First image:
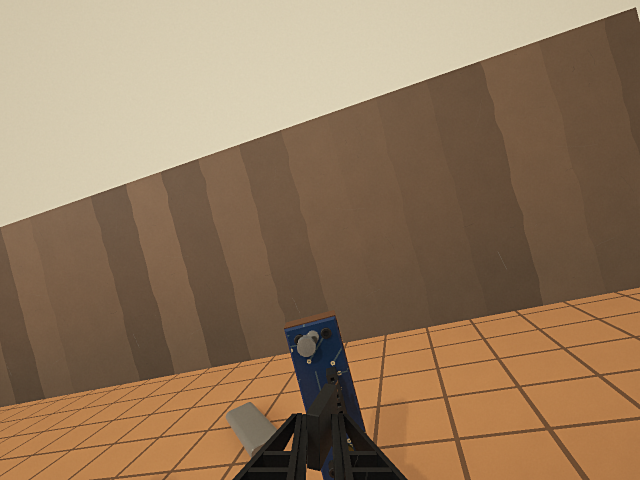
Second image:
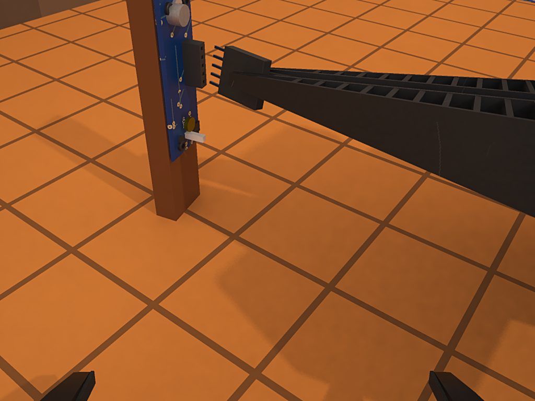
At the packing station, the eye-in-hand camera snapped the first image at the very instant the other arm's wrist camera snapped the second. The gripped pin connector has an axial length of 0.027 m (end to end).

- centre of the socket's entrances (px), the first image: (336, 396)
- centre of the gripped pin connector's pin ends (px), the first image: (336, 398)
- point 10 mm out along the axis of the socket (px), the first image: (338, 408)
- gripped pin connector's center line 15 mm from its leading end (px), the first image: (324, 420)
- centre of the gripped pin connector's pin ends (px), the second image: (212, 64)
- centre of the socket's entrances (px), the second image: (203, 65)
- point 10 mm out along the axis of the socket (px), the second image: (225, 70)
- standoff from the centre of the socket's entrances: 4.5 mm
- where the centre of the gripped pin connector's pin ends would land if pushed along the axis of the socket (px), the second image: (202, 62)
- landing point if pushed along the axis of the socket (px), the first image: (336, 393)
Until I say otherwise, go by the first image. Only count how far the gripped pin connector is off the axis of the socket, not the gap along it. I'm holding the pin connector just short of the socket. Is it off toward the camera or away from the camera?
It's off toward the camera.
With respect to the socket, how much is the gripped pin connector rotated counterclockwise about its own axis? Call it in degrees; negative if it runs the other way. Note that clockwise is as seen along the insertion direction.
-14.6
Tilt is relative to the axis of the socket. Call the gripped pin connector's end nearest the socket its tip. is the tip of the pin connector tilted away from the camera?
no
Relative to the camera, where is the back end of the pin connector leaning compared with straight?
Away from the camera
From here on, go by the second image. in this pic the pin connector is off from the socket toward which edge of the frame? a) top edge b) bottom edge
a
